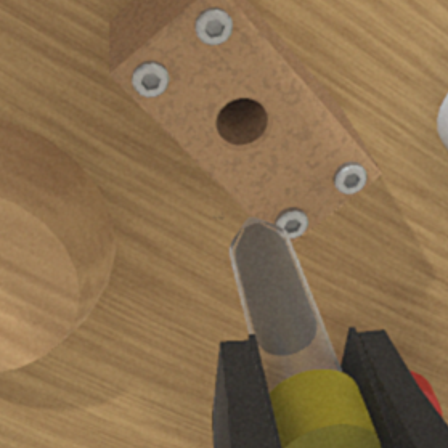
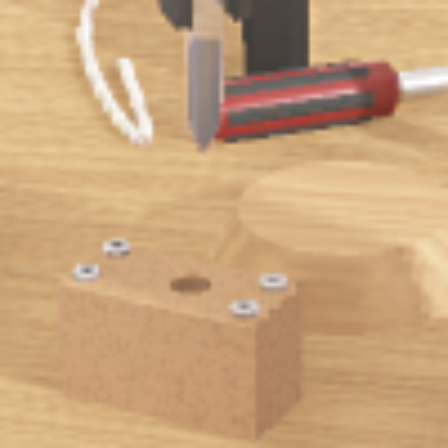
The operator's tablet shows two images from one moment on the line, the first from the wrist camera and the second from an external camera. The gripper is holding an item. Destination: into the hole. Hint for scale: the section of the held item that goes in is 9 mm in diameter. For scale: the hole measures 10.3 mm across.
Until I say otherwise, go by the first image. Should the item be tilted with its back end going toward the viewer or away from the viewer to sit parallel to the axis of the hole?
Away
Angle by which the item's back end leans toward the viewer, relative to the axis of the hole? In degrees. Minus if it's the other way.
5
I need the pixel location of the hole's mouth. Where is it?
[242, 123]
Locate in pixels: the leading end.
[251, 223]
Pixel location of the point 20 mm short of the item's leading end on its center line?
[274, 294]
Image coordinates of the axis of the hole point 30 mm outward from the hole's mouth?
[271, 205]
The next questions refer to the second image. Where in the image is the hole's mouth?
[191, 282]
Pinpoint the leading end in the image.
[203, 151]
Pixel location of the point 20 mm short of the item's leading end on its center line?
[204, 77]
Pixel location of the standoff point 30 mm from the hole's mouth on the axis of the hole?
[188, 171]
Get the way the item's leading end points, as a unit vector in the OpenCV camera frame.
[-0.01, 0.79, 0.61]
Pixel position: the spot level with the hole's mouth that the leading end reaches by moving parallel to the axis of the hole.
[205, 279]
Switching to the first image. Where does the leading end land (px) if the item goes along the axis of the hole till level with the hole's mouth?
[222, 125]
